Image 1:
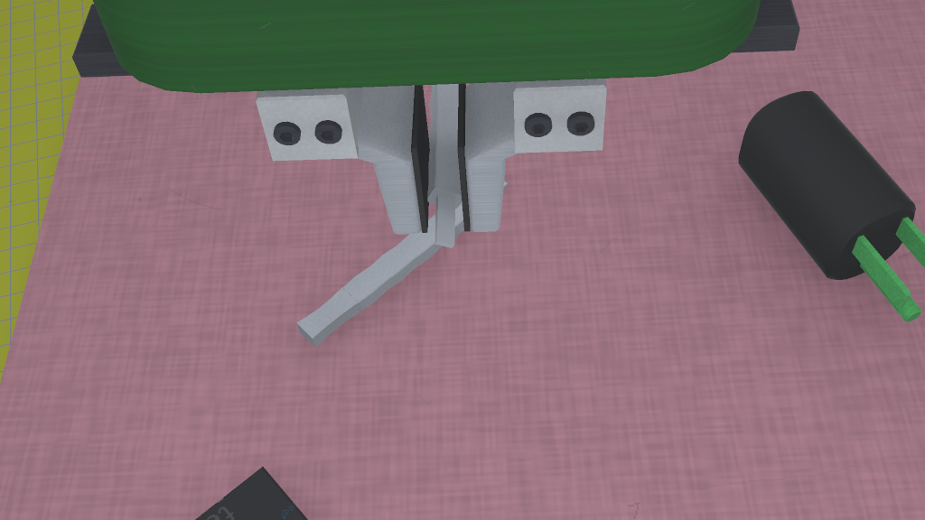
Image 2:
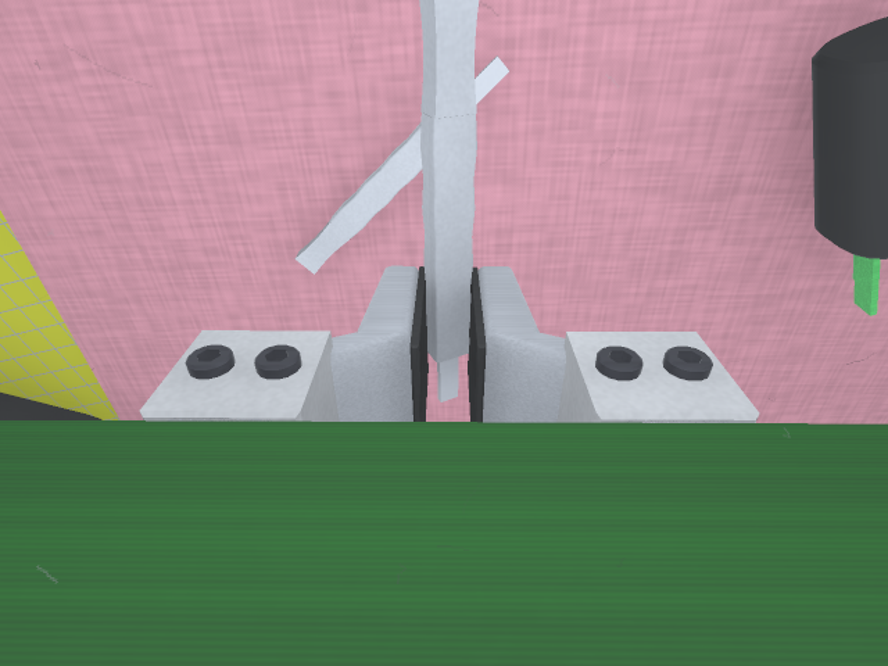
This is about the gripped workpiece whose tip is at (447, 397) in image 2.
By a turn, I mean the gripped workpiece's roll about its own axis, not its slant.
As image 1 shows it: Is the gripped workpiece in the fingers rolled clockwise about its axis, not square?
yes

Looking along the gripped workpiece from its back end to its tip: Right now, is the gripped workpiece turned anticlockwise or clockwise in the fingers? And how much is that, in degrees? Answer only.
anticlockwise, 27°

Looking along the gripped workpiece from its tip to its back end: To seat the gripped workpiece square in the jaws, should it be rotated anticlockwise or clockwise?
anticlockwise

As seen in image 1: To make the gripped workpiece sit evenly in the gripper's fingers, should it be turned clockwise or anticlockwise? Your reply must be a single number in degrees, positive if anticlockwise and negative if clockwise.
+27
